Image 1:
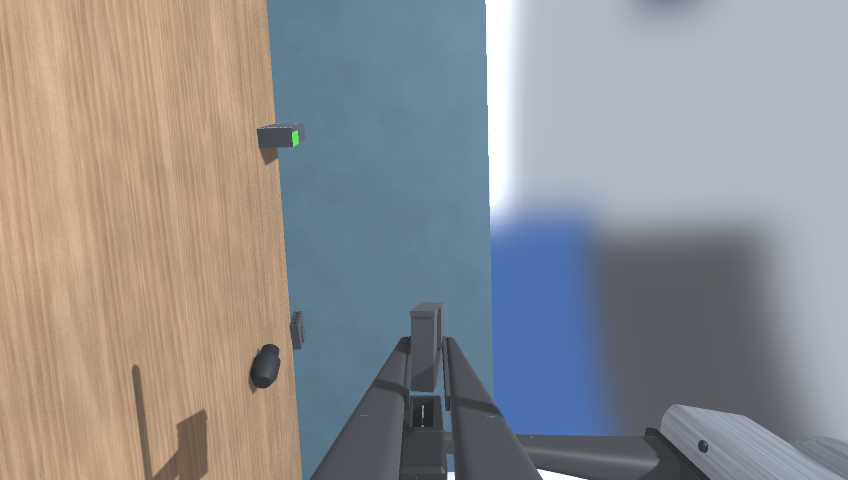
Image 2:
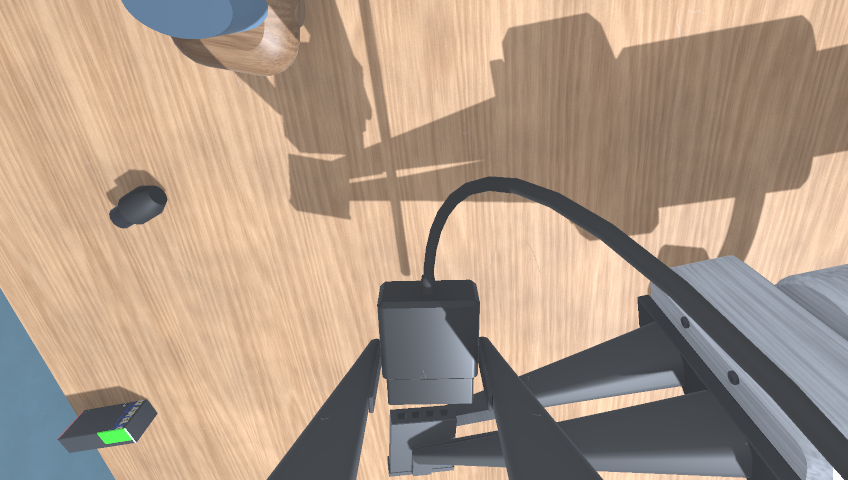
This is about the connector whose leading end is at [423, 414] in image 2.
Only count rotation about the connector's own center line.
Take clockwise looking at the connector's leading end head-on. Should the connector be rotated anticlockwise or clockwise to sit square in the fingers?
clockwise
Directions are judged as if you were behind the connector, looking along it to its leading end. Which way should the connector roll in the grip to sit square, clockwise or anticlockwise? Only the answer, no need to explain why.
anticlockwise
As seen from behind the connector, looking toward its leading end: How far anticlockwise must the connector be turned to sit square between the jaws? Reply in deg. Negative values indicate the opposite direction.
8.5
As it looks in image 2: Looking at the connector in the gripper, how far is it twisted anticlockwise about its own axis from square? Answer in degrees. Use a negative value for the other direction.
8.5
